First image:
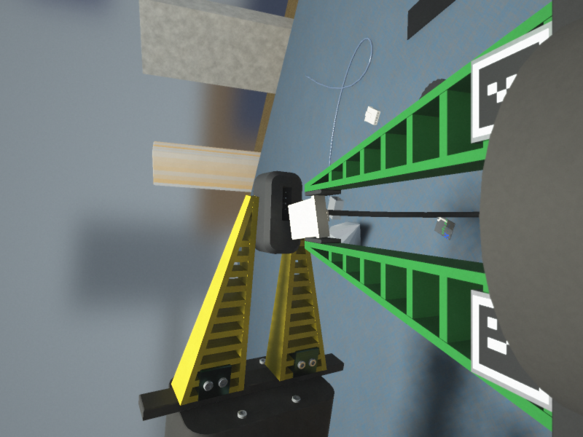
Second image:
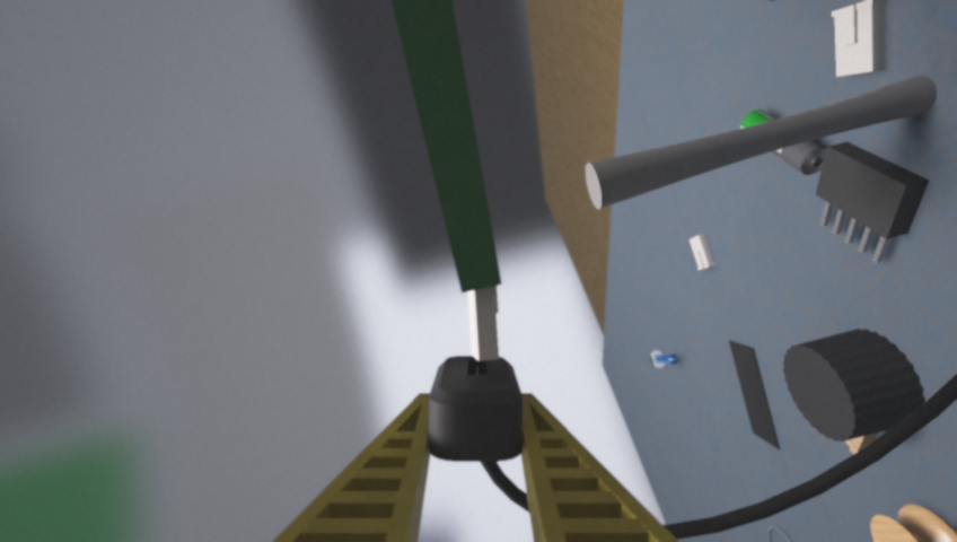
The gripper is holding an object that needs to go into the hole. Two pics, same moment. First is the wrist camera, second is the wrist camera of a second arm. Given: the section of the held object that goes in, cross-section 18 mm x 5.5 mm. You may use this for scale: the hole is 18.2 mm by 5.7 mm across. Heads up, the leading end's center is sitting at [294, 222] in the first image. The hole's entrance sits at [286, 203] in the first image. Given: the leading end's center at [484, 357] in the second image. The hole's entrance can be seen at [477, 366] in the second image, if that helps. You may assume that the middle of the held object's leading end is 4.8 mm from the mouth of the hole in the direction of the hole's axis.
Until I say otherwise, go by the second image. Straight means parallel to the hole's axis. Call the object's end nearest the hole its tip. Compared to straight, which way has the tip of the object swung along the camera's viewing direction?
Toward the camera

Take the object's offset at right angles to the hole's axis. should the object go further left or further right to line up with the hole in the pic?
further left

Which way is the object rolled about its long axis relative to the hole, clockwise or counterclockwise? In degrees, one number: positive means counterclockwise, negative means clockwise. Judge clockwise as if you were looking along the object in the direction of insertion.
6

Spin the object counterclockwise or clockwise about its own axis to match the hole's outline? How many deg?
clockwise, 6°

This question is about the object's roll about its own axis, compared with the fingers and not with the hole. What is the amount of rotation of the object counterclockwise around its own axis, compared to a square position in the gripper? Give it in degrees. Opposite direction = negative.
4

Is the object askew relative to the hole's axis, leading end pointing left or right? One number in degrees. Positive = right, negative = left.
4

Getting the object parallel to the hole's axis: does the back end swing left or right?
right

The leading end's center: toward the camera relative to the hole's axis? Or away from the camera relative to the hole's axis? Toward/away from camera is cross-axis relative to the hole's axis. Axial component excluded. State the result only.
toward

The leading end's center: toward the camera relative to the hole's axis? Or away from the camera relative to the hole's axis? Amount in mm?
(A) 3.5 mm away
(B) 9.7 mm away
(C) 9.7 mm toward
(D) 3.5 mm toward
C
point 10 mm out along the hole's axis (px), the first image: [297, 203]
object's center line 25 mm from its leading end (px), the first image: [320, 216]
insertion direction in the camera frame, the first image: [-0.52, -0.01, 0.86]
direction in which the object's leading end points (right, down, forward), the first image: [-0.46, 0.12, 0.88]
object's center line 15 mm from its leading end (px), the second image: [481, 301]
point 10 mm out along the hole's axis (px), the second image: [477, 332]
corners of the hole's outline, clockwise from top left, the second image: [468, 359], [486, 359], [488, 374], [466, 374]
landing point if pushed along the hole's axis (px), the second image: [484, 375]
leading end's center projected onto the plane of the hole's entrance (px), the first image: [289, 221]

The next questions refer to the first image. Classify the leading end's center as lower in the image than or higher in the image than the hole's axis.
lower

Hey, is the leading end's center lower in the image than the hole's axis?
yes

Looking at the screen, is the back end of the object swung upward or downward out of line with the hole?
upward
